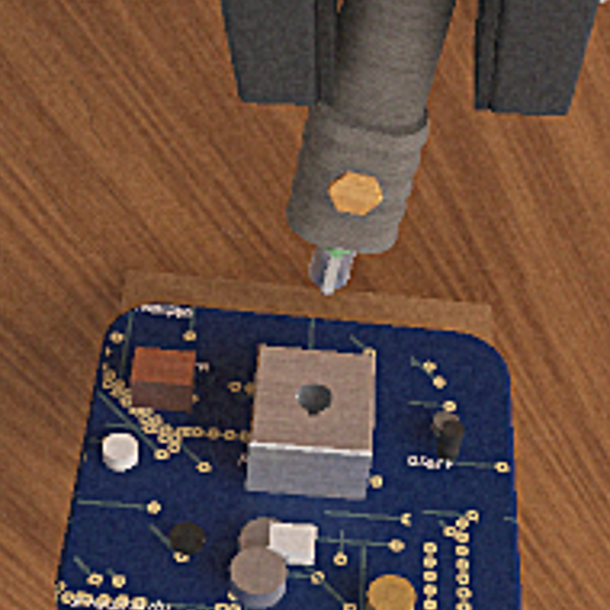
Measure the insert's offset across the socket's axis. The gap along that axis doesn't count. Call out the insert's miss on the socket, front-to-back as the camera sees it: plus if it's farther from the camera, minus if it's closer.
-3 mm
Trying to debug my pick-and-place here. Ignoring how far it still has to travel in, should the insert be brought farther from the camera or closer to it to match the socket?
Farther
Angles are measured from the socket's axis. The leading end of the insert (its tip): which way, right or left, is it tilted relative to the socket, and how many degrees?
Left, 6°
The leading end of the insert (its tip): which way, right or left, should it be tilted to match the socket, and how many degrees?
Right, 6°
